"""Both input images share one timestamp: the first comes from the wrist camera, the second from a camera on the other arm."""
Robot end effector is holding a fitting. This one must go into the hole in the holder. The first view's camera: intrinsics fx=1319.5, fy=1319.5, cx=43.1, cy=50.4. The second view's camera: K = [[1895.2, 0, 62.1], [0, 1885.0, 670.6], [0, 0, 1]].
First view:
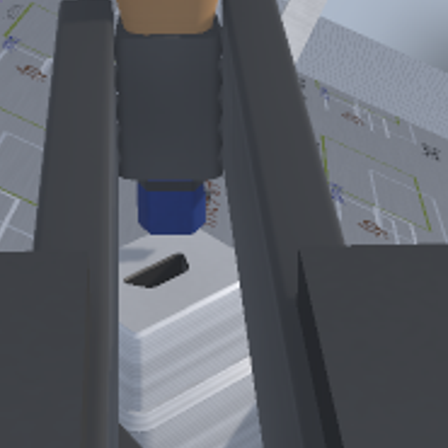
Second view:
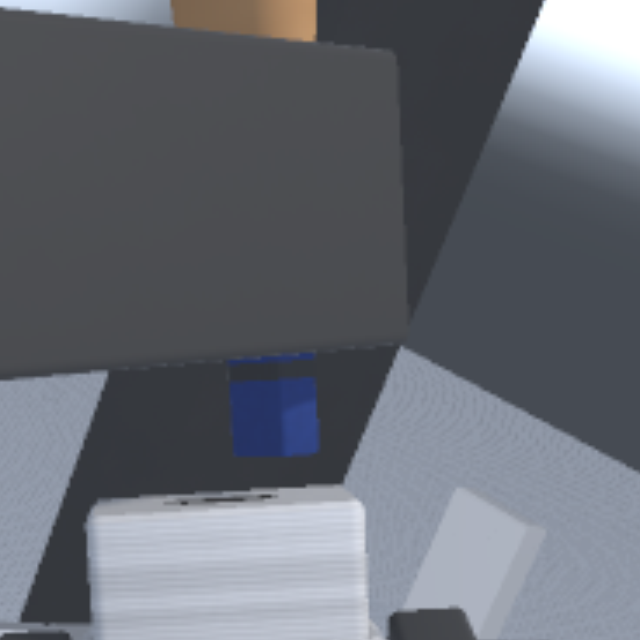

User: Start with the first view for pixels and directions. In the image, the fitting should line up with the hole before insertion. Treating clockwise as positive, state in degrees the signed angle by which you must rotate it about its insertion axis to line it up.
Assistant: -42°

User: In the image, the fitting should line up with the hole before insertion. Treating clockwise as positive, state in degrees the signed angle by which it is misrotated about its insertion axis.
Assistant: +42°

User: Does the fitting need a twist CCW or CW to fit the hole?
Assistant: It needs a 42° twist CCW.

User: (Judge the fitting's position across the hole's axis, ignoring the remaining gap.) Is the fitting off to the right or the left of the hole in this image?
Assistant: The right

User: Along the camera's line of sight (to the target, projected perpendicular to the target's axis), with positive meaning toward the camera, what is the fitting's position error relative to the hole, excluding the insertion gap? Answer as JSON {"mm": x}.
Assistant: {"mm": -3.6}

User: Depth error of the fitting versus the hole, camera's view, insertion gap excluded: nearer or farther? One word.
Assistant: farther
